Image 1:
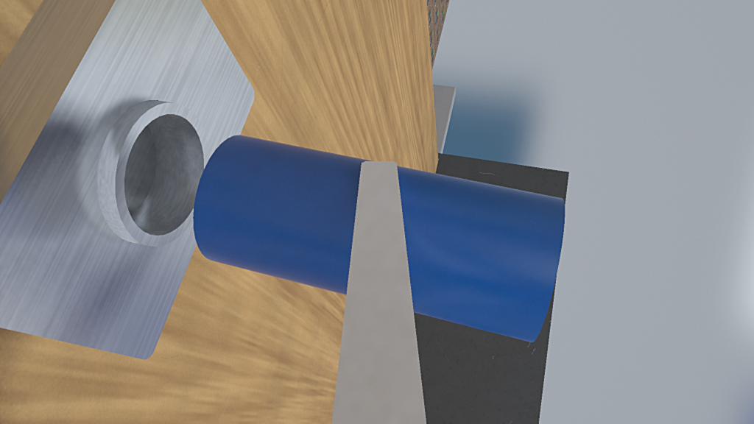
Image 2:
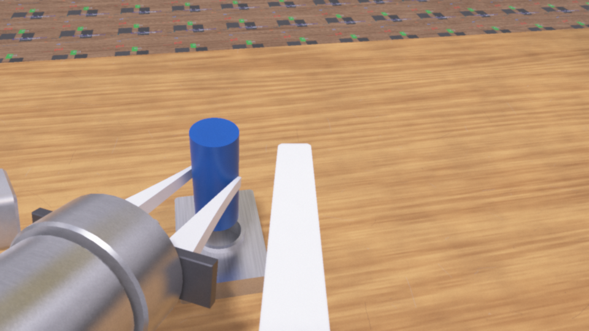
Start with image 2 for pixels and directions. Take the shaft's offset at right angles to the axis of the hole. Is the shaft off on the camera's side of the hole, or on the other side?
the camera's side
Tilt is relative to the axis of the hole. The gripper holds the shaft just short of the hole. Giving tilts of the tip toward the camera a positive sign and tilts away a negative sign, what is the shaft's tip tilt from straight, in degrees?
-2°
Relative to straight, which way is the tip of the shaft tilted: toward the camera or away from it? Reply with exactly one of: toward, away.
away
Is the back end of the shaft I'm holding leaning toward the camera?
Yes.
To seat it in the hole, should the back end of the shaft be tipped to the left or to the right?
left
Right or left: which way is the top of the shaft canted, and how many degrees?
Right, 2 degrees
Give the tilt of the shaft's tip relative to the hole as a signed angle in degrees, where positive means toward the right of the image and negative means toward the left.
-2°
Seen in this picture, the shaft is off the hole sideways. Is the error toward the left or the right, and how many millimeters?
Toward the left, 1.4 mm
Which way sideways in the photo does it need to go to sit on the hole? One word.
right
